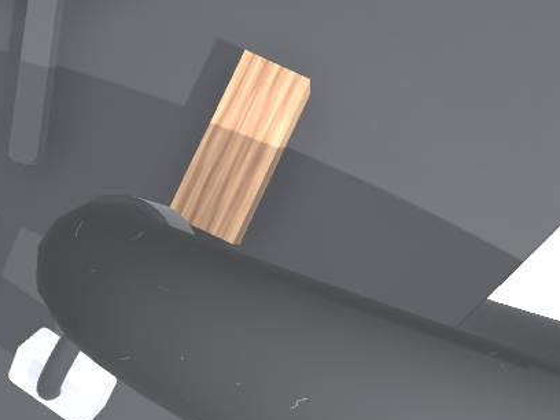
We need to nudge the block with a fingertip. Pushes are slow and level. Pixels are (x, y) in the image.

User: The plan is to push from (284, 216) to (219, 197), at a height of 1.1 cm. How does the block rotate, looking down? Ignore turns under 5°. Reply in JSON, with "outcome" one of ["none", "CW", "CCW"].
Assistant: {"outcome": "CW"}

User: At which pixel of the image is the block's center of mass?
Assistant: (242, 150)

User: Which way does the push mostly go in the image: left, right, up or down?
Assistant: left
